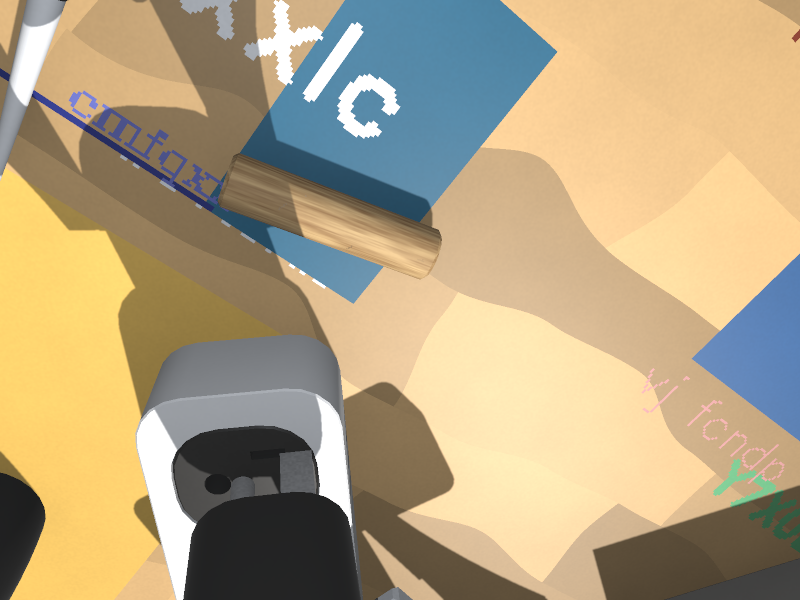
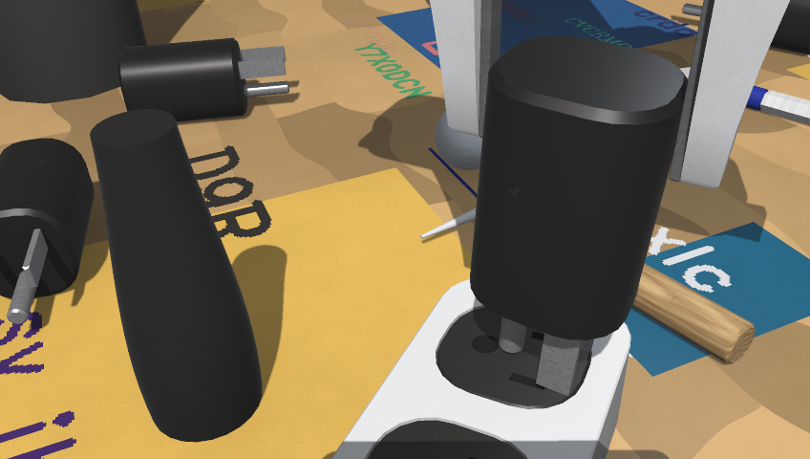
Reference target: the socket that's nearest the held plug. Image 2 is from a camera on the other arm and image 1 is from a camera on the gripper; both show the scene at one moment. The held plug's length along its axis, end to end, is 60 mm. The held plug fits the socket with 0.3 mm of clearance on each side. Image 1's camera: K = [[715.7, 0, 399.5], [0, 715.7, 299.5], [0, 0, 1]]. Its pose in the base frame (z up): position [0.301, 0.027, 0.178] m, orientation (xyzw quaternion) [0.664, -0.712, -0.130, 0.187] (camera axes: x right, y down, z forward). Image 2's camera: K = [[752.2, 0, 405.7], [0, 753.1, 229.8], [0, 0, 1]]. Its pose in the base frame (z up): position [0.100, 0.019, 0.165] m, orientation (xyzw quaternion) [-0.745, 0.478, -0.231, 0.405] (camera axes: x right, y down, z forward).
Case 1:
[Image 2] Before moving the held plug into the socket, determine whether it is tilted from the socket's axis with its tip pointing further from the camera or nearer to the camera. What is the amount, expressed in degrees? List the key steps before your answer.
Tip at (539, 356)
50 mm back along its center line: (579, 129)
If it were straight, that would be at (557, 123)
The difference has a component of 3.8 px nearer to the camera
At about 2.91 px/mm, that's 3.8 / 2.91 = 1.3 mm
Its tail end leans asin(1.3 / 50) = 1° that way, so its tip points further from the camera
So: Further, 1 degree

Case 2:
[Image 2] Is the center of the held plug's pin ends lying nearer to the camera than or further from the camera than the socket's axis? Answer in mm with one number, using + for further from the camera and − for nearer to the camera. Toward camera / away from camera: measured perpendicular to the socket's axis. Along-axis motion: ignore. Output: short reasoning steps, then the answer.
Image 2: tip at (539, 356), socket at (513, 352)
Image 1: tip at (272, 481), socket at (246, 481)
Let g be the gap along the axis, d the offset away from image 2's camera, and s the offset to the right in image 2
s ≈ 5.0 mm
In image 2 it looks -0.5 mm out along the axis: 0.72 g + 0.69 d - 0.02 s = -0.5
In image 1 it looks -0.5 mm out along the axis: 0.64 g - 0.66 d - 0.39 s = -0.5
Solving: g = 0.8 mm, d = -1.4 mm
So: -1.4

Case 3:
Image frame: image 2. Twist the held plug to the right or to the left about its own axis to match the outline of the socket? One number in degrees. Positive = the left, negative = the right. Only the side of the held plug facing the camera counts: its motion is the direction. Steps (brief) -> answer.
Across its tip, its midline runs from (500, 341) to (579, 372)
Matched to the socket, that would run from (499, 343) to (580, 371)
So it's rolled about 3° to the left
So: -3

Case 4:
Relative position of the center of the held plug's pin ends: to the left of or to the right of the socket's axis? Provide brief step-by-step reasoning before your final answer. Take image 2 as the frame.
Tip at (539, 356), socket at (513, 352)
Gap along the axis ≈ 0.7 mm
Pushed straight in, it lands at (538, 359)
Its miss has a component of 26.1 px to the right
Scale that way ≈ 5.18 px/mm
Offset = 26.1 / 5.18 = 5.0 mm
So: Right
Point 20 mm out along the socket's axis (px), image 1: (235, 555)
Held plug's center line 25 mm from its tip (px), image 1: (273, 576)
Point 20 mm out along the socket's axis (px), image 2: (517, 271)
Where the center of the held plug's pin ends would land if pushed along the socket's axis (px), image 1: (272, 478)
